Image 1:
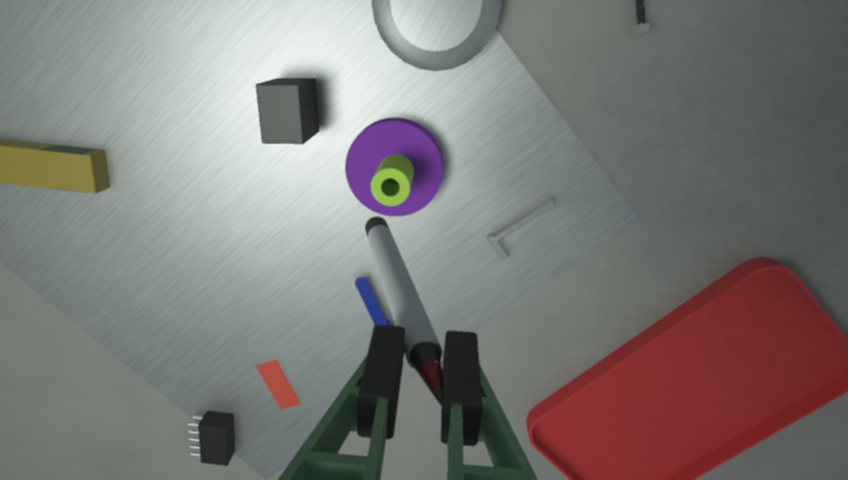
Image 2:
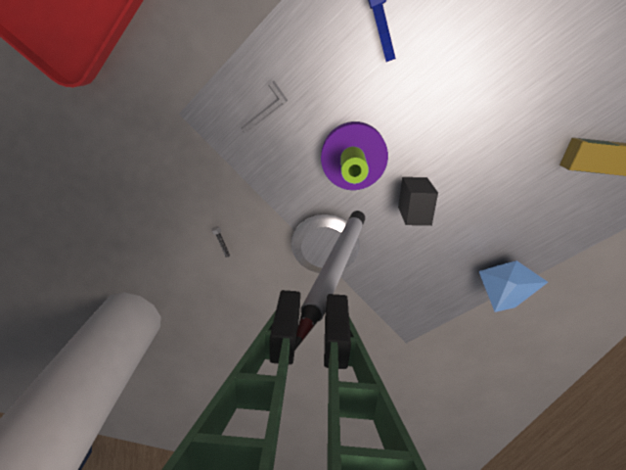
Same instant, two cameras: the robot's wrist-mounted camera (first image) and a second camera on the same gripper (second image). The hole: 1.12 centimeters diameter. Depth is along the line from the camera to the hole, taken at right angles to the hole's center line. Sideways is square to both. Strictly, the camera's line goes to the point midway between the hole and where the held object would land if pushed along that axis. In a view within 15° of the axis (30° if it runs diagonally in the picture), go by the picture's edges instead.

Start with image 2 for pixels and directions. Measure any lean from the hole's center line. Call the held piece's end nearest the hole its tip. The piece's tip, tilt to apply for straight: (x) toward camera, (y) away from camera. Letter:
x
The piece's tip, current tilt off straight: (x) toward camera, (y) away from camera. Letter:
y
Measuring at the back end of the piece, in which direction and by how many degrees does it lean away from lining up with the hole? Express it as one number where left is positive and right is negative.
+14.6°
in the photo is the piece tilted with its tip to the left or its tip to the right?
right
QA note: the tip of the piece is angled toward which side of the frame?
Right
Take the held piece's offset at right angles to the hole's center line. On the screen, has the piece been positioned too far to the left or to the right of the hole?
It has been positioned too far to the left.
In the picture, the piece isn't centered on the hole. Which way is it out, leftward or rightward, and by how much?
Leftward, 3 mm
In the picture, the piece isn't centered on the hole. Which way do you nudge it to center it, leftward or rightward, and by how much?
Rightward, 3 mm
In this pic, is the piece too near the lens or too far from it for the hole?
Too far
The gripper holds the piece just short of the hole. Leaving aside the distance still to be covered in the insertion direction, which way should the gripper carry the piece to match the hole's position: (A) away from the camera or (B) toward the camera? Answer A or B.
B
